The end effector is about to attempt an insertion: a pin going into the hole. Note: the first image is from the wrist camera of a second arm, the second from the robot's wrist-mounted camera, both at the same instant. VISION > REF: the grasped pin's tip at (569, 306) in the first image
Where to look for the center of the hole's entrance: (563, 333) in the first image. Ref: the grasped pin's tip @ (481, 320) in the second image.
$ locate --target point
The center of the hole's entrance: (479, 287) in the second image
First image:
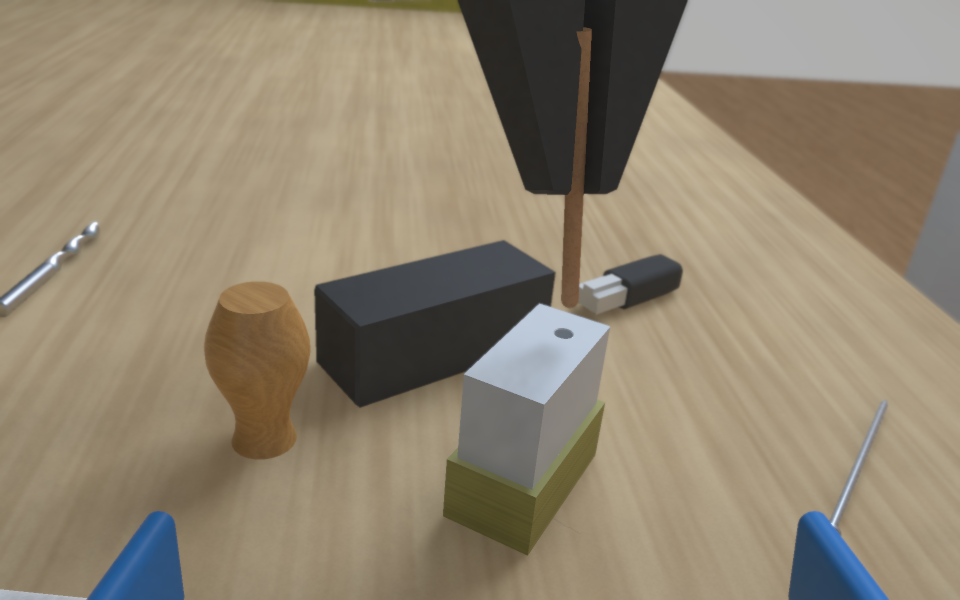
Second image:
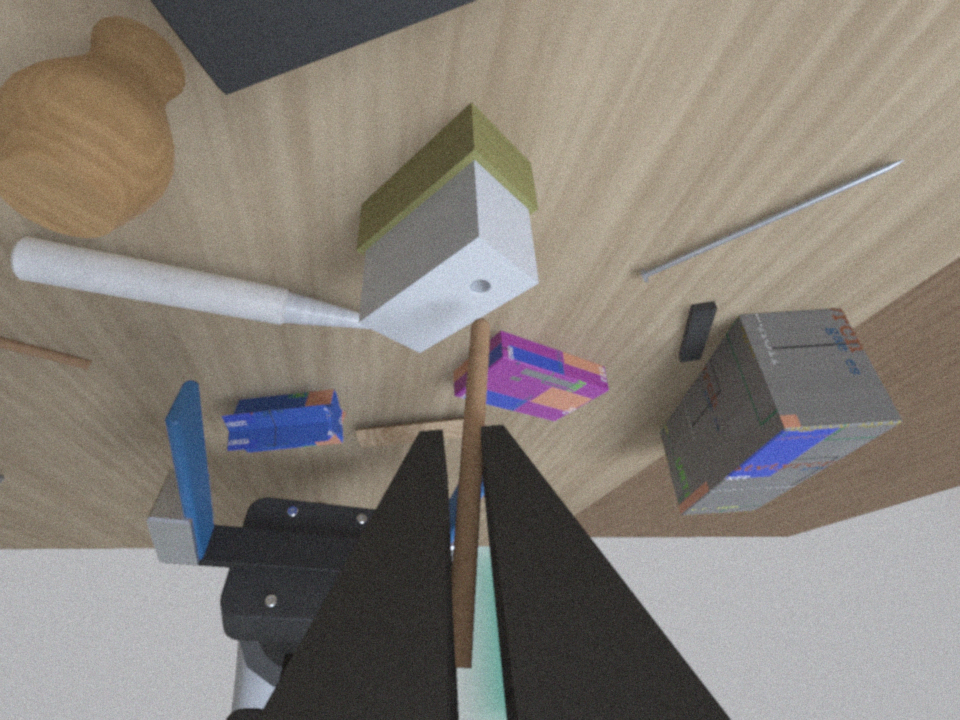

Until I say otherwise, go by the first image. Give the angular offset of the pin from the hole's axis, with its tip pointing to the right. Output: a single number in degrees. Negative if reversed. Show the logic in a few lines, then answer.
Tip at (569, 306)
50 mm back along its center line: (578, 98)
If it were straight, that would be at (600, 97)
The difference has a component of 22.0 px to the left
At about 4.88 px/mm, that's 22.0 / 4.88 = 4.5 mm
Its tail end leans asin(4.5 / 50) = 5° that way, so its tip points to the right
=> 5
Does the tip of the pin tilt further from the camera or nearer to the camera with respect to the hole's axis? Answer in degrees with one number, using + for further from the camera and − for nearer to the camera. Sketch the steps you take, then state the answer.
If it were straight, the pin would be seen about 62° from end-on
It's seen about 59° from end-on
Its tail end leans 62 - 59 = 3° nearer to the camera, so its tip points further from the camera
=> 3
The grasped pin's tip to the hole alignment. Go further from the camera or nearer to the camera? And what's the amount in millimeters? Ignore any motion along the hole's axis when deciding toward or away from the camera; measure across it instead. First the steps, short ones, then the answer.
The first image: tip at (569, 306), hole at (563, 333)
The second image: tip at (481, 320), hole at (479, 287)
Let g be the gap along the axis, d the offset away from the first image's camera, and s the offset to the right in the first image
s ≈ 0.5 mm
In the first image it looks 6.4 mm out along the axis: 0.86 g + 0.51 d = 6.4
In the second image it looks 7.0 mm out along the axis: 0.76 g - 0.55 d + 0.33 s = 7.0
Solving: g = 8.1 mm, d = -1.2 mm
=> 1.2 mm further
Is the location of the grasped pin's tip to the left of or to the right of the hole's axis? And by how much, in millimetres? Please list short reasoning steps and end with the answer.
Tip at (569, 306), hole at (563, 333)
Gap along the axis ≈ 8.1 mm
Pushed straight in, it lands at (565, 336)
Its miss has a component of 1.9 px to the right
Scale that way ≈ 4.14 px/mm
Offset = 1.9 / 4.14 = 0.5 mm
=> 0.5 mm right
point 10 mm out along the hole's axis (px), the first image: (568, 297)
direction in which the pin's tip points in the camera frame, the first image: [0.02, 0.86, 0.51]
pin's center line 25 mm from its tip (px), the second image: (473, 426)
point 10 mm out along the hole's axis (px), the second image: (482, 323)
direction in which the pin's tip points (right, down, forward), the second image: [0.05, -0.85, 0.52]
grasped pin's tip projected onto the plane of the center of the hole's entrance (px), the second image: (479, 290)
